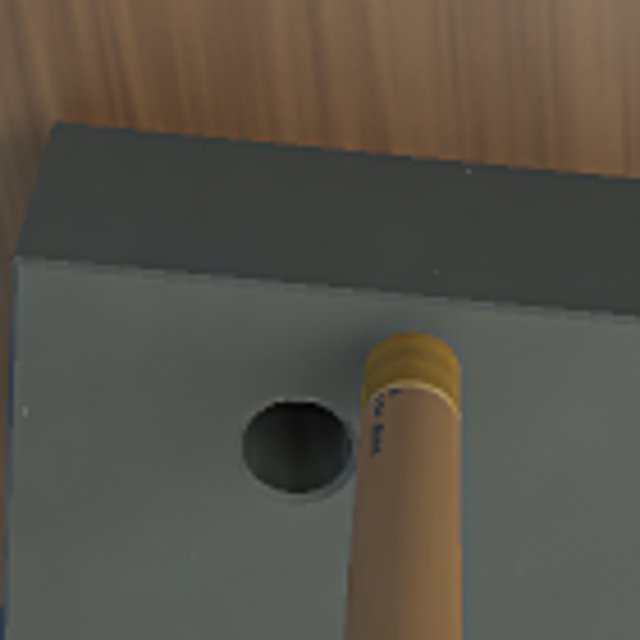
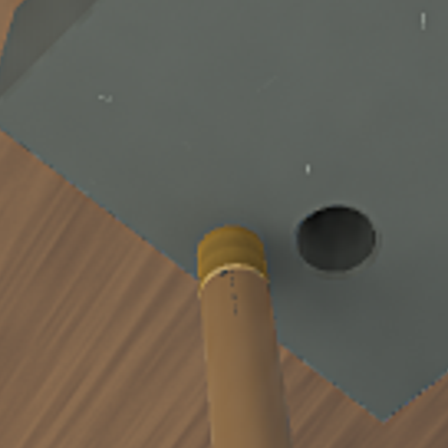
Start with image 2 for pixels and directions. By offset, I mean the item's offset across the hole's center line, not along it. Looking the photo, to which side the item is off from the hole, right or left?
Left
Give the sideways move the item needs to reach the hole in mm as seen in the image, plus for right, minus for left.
+15.6 mm
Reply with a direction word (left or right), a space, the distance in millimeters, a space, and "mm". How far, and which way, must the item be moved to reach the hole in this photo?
right 15.6 mm
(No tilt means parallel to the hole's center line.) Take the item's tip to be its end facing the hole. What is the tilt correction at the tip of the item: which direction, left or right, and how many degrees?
Right, 4°
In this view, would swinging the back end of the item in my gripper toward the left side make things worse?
No
